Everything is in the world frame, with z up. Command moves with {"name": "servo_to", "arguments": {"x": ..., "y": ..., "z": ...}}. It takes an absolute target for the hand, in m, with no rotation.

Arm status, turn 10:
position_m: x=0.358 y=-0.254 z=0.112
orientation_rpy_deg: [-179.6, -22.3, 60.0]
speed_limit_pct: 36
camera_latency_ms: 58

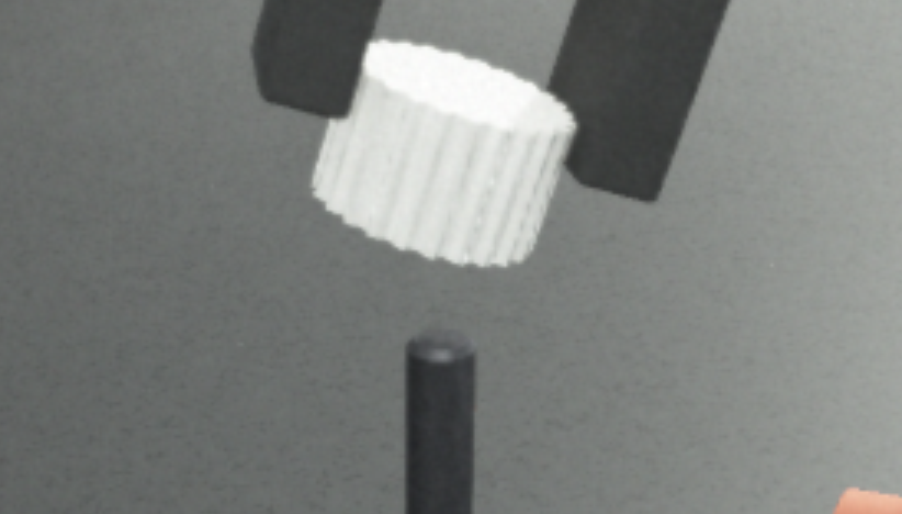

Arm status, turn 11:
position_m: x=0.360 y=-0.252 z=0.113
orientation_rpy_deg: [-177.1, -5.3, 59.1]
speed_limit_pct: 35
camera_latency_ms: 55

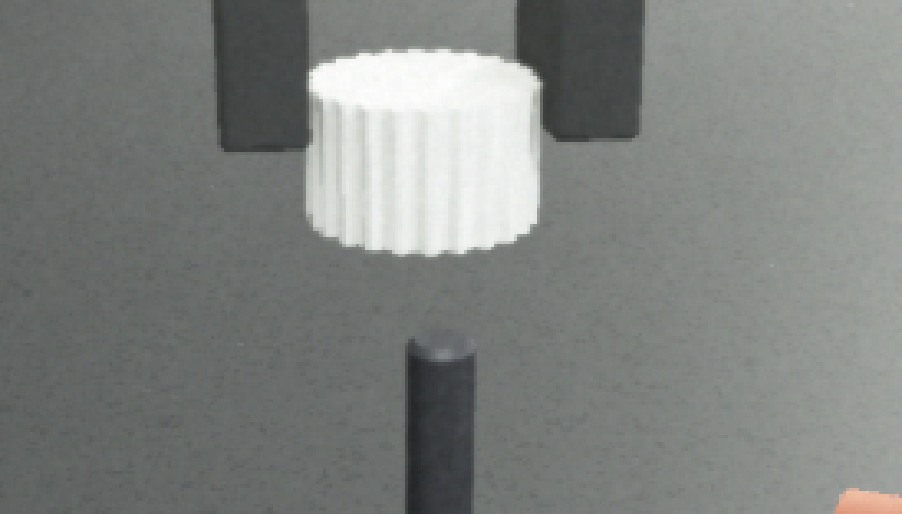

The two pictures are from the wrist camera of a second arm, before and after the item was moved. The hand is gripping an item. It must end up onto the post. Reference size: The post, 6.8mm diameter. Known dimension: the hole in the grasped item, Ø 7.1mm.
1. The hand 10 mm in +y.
{"name": "servo_to", "arguments": {"x": 0.360, "y": -0.242, "z": 0.113}}

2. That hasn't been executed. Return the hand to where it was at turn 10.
{"name": "servo_to", "arguments": {"x": 0.358, "y": -0.254, "z": 0.112}}
